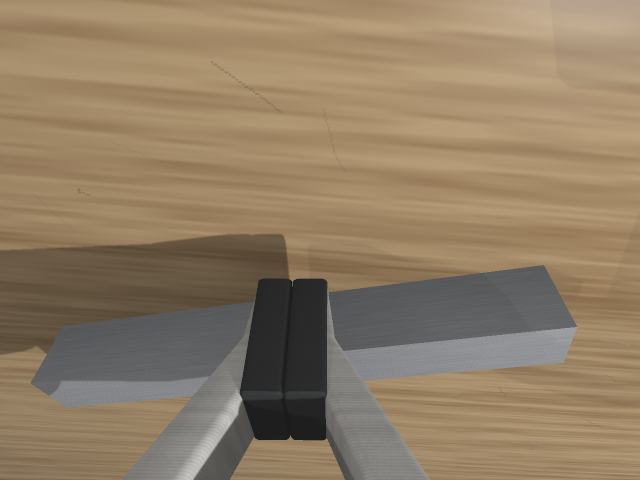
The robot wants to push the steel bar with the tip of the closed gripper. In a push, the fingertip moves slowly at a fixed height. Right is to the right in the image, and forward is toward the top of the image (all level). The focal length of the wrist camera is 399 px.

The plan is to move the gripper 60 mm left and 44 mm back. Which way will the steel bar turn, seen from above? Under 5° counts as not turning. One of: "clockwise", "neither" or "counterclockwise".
counterclockwise

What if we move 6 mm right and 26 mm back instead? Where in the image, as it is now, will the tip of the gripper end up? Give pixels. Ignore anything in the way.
[317, 354]
